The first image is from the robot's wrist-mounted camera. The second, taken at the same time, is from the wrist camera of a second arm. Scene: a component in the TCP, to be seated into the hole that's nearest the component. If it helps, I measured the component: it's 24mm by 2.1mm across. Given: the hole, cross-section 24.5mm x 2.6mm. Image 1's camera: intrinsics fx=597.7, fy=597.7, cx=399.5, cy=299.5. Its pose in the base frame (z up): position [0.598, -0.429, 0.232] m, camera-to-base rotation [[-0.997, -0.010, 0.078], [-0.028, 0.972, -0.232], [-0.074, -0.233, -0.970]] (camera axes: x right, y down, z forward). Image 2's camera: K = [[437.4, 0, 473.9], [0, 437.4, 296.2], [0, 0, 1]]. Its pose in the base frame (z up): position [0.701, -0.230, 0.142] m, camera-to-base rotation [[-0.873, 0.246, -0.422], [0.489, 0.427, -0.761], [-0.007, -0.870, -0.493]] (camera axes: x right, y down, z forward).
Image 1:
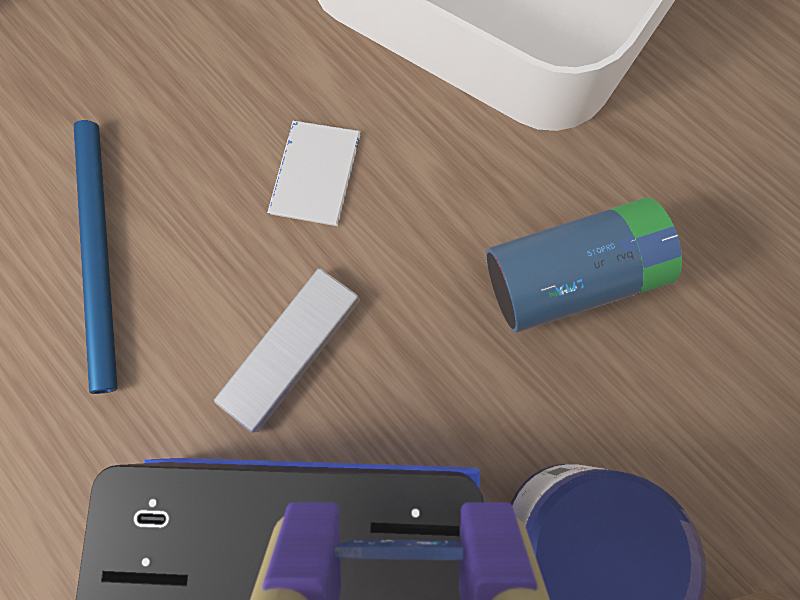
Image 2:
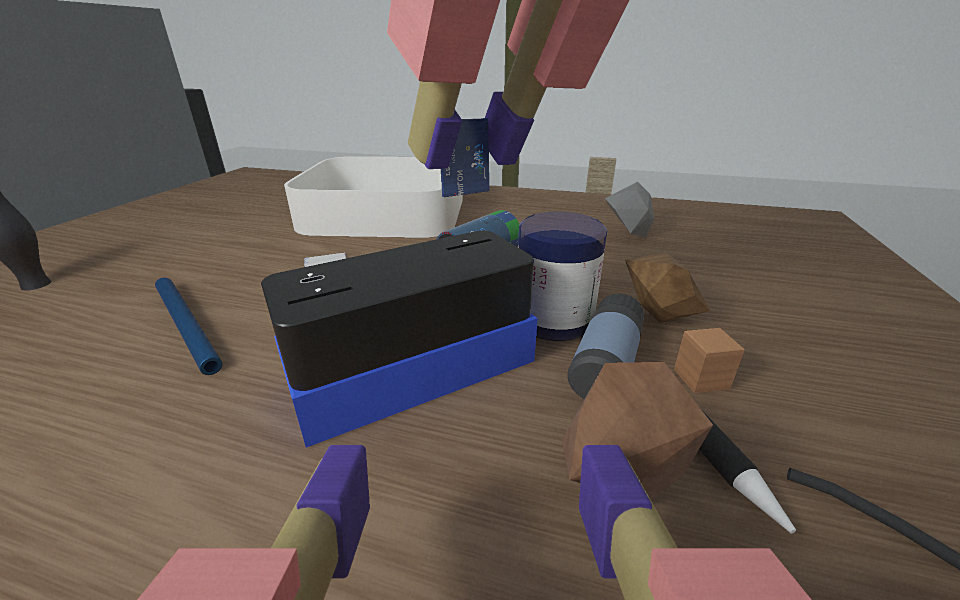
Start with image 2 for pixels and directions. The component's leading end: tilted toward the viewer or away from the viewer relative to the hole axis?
Toward
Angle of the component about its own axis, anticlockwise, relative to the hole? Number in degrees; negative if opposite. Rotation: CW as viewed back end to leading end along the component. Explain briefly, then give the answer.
Across its leading end, its midline runs from (443, 197) to (488, 190)
Matched to the hole, that would run from (442, 197) to (488, 190)
So it's rolled about 1° anticlockwise
=> +1
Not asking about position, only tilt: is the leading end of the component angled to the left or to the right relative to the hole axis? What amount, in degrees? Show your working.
Leading end at (466, 193)
30 mm back along its center line: (463, 124)
If it were straight, that would be at (465, 124)
The difference has a component of 1.8 px to the left
At about 2.32 px/mm, that's 1.8 / 2.32 = 0.8 mm
Its back end leans asin(0.8 / 30) = 2° that way, so its leading end points to the right
=> Right, 2 degrees
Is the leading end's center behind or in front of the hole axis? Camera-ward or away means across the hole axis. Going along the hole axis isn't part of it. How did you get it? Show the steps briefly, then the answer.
Leading end at (466, 193), hole at (469, 244)
Gap along the axis ≈ 25.3 mm
Pushed straight in, it lands at (467, 244)
Its miss has a component of 0.6 px toward the viewer
Scale that way ≈ 0.79 px/mm
Offset = 0.6 / 0.79 = 0.8 mm
=> In front
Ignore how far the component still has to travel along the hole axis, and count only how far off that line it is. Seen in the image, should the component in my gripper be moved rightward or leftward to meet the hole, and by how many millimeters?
Rightward, 1.1 mm
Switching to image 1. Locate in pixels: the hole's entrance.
(415, 529)
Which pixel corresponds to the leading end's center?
(404, 544)
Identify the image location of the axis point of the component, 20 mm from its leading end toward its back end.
(400, 549)
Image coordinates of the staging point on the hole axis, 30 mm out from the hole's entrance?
(408, 548)
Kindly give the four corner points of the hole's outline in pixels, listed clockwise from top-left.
(371, 522), (460, 526), (460, 536), (370, 532)
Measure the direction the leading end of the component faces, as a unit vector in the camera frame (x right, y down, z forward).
[0.04, 0.34, 0.94]
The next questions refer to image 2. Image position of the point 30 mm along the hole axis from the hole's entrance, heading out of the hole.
(468, 183)
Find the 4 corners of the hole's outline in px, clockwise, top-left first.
(445, 248), (489, 238), (492, 240), (448, 250)
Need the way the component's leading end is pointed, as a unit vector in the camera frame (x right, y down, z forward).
[0.03, 0.92, 0.39]
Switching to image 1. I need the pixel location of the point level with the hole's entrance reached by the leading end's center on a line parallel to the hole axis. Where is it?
(410, 529)
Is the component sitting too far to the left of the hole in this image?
Yes
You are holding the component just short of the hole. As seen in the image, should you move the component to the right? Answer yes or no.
Yes
